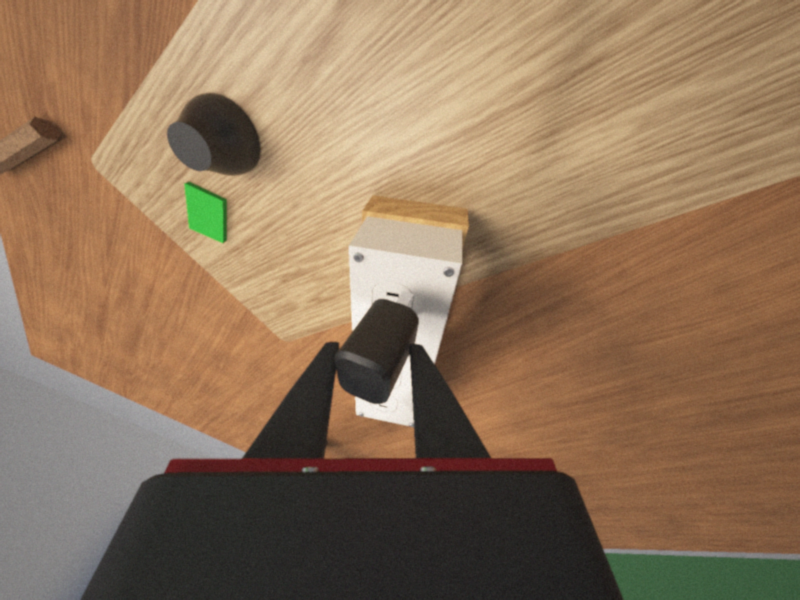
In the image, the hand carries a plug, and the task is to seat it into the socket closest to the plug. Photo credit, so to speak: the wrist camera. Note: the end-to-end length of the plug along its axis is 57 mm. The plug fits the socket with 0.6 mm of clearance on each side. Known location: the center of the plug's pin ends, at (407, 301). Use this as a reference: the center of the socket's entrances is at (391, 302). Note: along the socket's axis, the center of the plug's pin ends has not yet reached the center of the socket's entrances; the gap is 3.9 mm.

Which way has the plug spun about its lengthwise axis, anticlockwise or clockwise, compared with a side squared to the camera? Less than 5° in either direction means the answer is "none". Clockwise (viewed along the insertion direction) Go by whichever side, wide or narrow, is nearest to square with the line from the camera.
Anticlockwise

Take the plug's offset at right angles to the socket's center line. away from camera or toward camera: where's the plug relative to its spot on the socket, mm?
toward camera, 7.2 mm

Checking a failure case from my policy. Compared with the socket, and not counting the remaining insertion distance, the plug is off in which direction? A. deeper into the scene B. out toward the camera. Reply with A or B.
B

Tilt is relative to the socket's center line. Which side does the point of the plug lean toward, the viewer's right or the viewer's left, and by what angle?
The viewer's right, 12°

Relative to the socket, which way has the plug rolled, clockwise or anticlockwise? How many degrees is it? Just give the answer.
0°
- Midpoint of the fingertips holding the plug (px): (374, 345)
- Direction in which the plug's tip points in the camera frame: [0.38, -0.60, 0.70]
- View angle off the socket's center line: 42°
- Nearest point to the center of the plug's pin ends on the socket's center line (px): (390, 307)
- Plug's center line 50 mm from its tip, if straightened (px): (390, 375)
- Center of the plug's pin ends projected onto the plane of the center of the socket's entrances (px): (408, 297)
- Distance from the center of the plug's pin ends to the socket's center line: 11.1 mm
